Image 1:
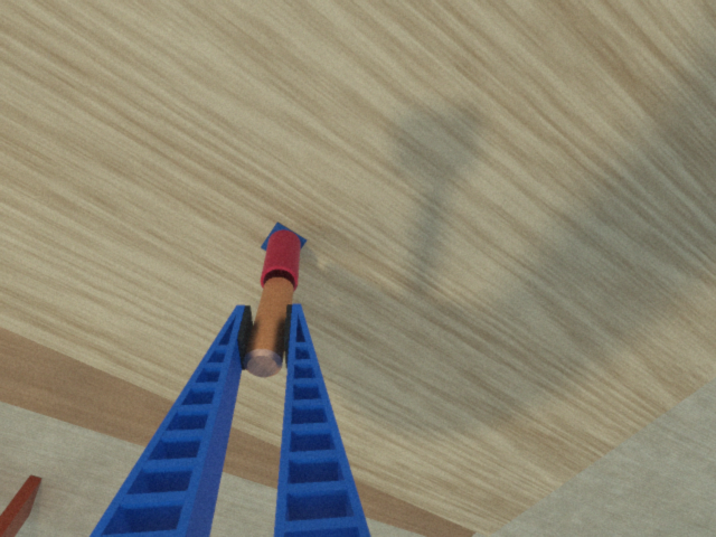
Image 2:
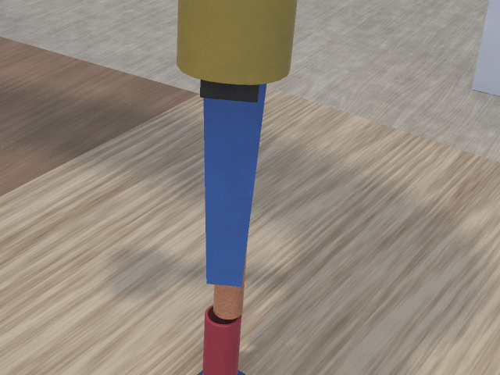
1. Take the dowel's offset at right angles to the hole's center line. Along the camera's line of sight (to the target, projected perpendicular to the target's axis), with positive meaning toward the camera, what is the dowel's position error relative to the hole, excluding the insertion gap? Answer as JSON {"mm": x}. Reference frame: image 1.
{"mm": -1.9}
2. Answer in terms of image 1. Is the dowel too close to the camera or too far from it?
Too far
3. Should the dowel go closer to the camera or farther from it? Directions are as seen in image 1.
Closer
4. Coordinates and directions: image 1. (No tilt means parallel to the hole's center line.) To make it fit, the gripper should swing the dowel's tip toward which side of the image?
Left
